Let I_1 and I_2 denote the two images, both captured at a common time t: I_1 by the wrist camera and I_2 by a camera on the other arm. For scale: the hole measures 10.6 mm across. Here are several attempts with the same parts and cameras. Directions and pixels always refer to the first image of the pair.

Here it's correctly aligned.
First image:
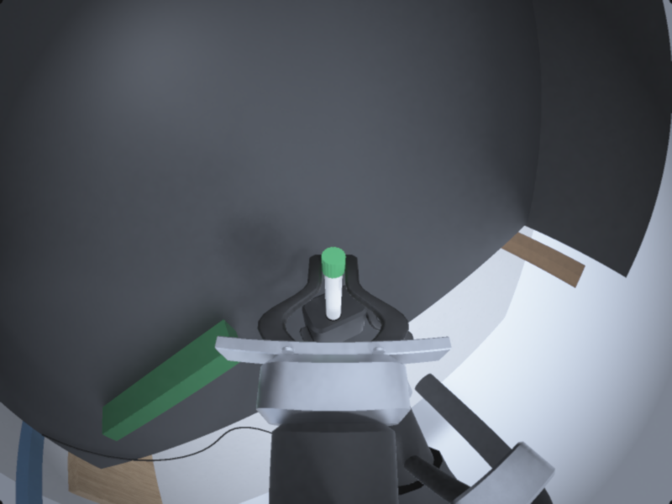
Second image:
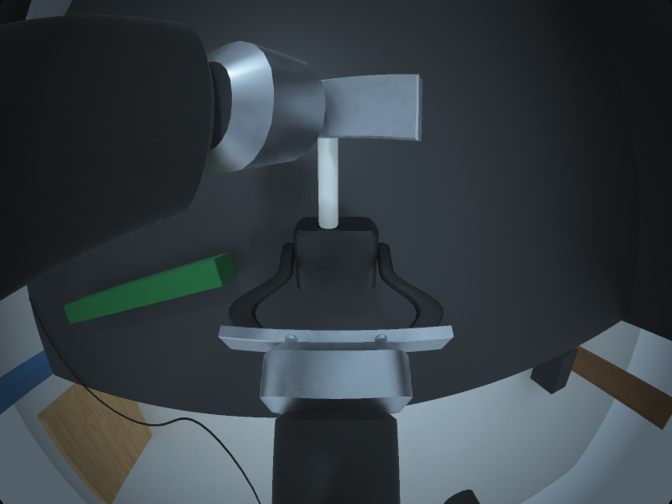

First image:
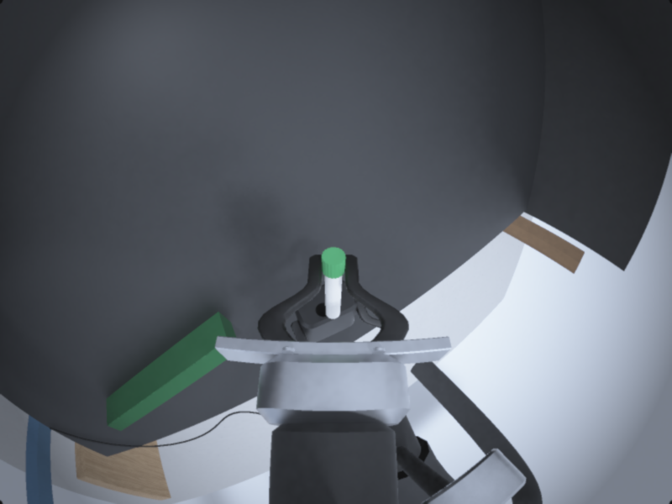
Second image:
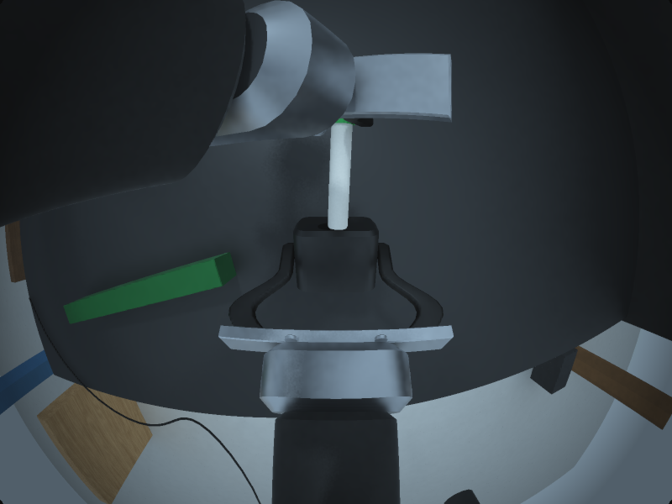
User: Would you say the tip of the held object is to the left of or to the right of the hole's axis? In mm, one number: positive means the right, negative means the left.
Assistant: 6.4

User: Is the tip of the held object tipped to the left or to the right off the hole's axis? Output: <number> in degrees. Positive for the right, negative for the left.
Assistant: -1

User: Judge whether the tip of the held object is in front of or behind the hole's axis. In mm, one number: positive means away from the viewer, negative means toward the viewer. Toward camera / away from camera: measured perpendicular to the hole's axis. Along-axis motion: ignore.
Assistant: -3.6

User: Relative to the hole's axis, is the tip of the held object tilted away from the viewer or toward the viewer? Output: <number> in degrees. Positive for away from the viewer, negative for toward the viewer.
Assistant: -4

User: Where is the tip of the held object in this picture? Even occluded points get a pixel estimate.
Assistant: (332, 313)

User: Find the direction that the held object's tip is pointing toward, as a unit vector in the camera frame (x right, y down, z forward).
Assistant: [-0.01, 0.66, 0.75]

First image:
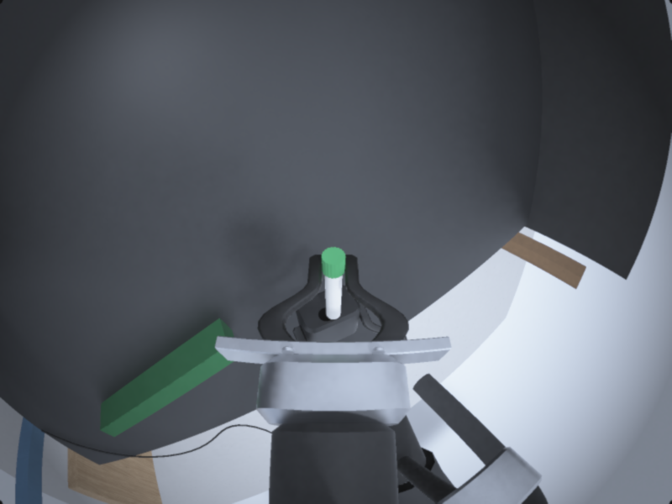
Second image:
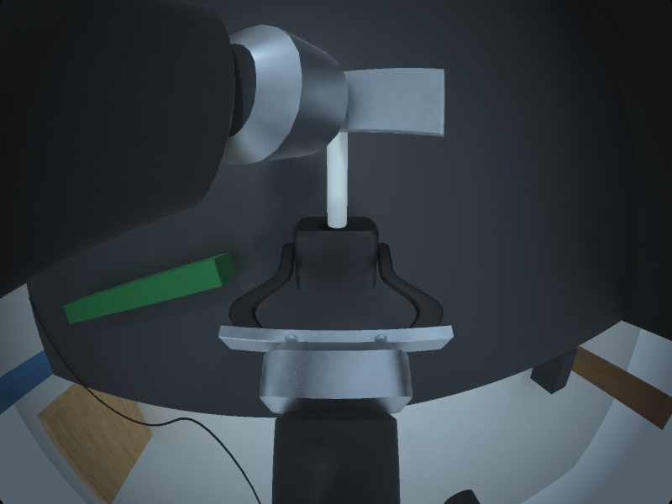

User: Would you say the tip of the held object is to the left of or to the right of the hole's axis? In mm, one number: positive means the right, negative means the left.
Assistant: 4.9

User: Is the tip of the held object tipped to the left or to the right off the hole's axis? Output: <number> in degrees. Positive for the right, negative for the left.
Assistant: 0

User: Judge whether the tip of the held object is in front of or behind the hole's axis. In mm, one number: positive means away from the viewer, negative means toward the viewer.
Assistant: -0.5

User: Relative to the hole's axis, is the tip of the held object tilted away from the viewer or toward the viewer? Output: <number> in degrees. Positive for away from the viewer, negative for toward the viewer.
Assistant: 0

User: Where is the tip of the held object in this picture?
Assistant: (333, 313)

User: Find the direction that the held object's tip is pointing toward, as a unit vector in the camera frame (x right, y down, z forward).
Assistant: [-0.01, 0.67, 0.74]

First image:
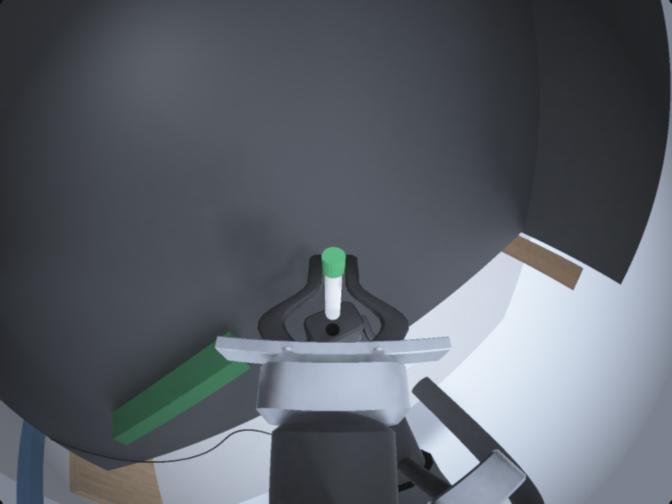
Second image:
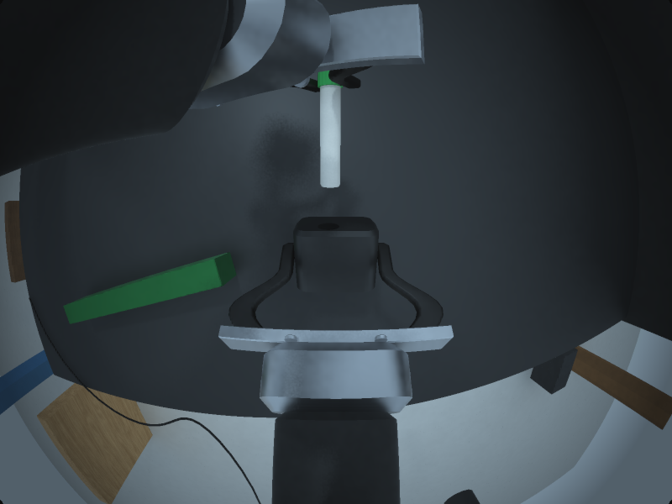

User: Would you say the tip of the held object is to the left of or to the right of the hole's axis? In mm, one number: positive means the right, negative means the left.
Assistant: 0.0

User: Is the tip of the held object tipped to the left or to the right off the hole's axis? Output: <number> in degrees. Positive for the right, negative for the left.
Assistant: 0

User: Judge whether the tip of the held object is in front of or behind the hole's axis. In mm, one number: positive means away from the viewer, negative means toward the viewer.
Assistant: 2.1

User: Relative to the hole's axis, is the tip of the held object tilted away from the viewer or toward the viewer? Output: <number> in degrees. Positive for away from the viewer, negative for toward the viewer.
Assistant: 0

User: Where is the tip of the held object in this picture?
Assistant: (332, 314)

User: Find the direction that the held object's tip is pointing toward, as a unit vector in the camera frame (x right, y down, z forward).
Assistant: [-0.02, 0.68, 0.74]
